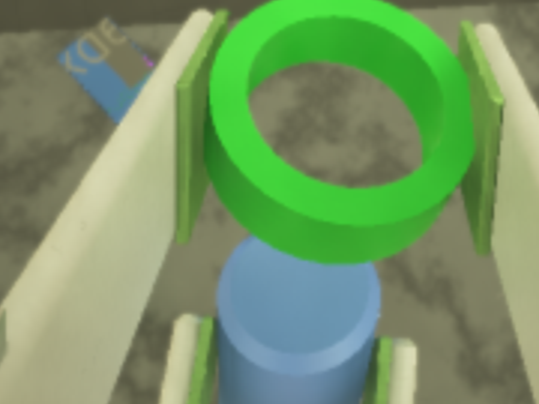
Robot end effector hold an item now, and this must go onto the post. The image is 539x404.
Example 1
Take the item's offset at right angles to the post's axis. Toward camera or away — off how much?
4.5 mm away from the camera.

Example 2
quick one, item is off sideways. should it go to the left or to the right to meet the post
to the left

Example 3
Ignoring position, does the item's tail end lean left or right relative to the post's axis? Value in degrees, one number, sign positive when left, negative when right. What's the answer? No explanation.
-8

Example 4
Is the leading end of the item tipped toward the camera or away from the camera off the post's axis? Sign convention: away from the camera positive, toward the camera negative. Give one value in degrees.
8

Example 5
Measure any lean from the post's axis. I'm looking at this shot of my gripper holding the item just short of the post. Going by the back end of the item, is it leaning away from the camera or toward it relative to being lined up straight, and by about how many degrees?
Toward the camera, 8°

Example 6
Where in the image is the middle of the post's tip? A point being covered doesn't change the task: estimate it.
(300, 284)

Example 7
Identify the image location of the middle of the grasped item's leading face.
(331, 138)

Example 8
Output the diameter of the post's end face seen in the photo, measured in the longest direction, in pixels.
139 px

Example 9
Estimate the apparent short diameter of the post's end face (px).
130 px

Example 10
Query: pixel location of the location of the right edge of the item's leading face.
(453, 159)

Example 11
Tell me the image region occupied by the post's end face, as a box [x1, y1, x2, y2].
[230, 223, 368, 354]

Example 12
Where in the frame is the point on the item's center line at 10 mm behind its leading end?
(347, 94)

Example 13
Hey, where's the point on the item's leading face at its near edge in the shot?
(317, 264)

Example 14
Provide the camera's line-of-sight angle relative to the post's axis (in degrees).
31°

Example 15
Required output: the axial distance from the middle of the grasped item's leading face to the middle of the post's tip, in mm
26.4 mm

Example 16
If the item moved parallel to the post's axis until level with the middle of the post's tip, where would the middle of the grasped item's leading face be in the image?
(318, 256)

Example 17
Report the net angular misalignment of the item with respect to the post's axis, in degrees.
11°
